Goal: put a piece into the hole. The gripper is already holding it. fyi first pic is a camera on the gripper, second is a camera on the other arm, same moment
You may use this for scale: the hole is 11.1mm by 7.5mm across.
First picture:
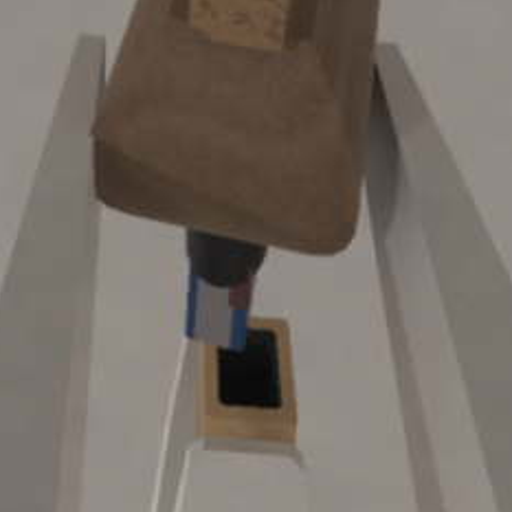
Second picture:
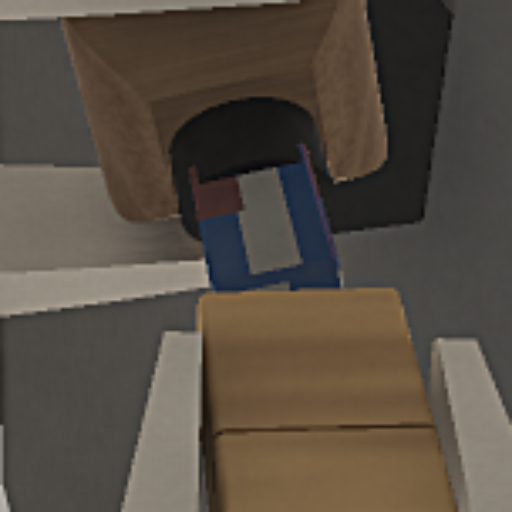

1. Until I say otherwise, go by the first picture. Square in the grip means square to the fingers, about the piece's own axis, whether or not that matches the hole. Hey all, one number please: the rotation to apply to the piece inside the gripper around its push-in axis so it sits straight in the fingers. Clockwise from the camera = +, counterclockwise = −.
-11°

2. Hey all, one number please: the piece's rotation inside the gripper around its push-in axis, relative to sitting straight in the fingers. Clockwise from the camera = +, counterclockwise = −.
11°

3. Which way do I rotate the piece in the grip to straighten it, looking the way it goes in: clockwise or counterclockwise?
counterclockwise

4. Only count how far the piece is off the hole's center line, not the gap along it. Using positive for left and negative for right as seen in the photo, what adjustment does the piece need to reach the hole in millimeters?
-4.0 mm

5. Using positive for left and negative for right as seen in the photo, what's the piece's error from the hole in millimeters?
+4.0 mm

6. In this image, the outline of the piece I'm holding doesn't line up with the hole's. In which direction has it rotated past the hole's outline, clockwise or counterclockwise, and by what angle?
Clockwise, 11°.

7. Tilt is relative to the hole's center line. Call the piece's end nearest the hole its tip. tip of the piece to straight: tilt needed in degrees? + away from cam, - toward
-2°

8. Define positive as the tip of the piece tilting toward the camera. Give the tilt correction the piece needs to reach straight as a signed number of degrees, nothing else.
2
